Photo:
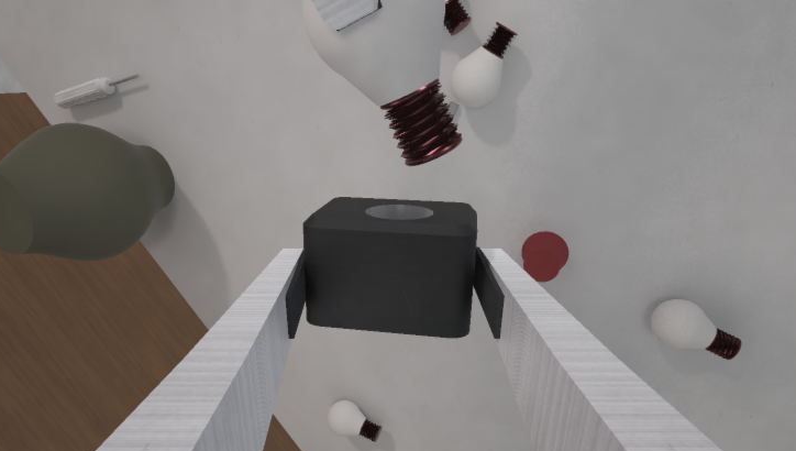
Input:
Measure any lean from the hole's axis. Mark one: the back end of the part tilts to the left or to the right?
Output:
left

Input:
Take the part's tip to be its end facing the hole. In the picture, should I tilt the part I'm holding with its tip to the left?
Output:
Yes

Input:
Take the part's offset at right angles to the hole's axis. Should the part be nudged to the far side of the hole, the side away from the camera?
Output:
No

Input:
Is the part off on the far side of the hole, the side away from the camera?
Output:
Yes

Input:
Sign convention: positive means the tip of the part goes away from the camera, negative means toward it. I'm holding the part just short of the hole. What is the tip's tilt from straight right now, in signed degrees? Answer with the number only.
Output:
6

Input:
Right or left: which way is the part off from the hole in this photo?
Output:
It's off to the right.

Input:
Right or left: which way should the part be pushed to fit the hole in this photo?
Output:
It should be pushed to the left.

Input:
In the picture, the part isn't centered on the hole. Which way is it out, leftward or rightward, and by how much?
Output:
Rightward, 8 mm
